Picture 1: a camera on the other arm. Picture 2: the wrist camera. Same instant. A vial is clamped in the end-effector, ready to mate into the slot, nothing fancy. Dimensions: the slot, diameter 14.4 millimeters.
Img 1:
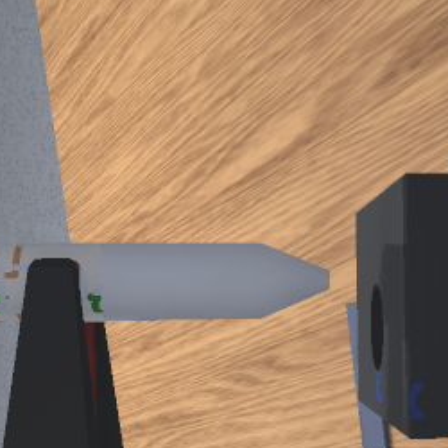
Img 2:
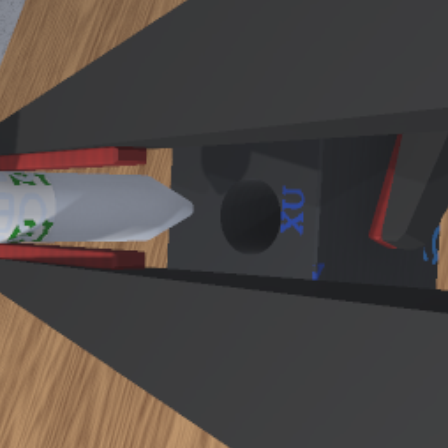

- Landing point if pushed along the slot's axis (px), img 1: [376, 279]
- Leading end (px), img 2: [187, 208]
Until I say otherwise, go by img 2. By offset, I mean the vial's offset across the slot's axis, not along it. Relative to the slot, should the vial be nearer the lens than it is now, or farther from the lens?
Nearer
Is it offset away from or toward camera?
Away
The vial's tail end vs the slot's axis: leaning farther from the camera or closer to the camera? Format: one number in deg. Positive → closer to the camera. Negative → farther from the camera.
0.0
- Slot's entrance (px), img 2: [249, 216]
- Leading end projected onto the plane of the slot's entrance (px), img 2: [217, 208]
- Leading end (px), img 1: [329, 279]
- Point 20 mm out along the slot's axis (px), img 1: [254, 329]
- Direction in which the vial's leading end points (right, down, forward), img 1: [0.99, -0.02, 0.15]
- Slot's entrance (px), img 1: [376, 327]
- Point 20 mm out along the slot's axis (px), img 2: [167, 216]
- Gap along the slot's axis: 8 mm
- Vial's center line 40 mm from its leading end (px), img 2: [10, 207]
